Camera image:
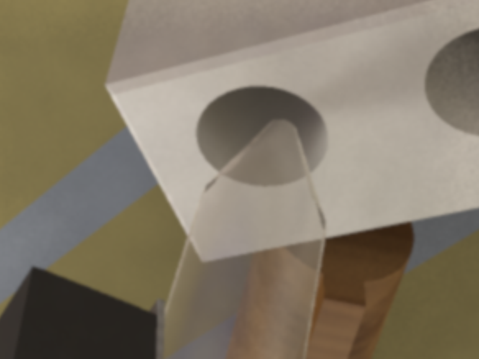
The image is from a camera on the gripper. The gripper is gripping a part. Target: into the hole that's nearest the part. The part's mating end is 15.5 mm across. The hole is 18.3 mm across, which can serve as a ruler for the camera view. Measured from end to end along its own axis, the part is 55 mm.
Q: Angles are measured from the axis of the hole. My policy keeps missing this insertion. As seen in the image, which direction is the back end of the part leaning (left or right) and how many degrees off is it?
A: Left, 9 degrees
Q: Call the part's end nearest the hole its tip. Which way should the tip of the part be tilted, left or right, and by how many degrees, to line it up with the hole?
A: Left, 9 degrees
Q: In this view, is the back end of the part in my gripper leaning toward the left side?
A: Yes
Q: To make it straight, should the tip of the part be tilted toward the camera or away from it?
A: The tip should be tilted 5° away from the camera.
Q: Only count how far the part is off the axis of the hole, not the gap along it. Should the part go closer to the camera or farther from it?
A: Farther
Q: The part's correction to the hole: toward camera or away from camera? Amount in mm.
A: Away from camera, 5 mm.
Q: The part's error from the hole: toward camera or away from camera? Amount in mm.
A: Toward camera, 5 mm.
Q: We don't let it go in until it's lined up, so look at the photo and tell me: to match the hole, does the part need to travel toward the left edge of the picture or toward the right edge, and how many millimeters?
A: Toward the left edge, 3 mm
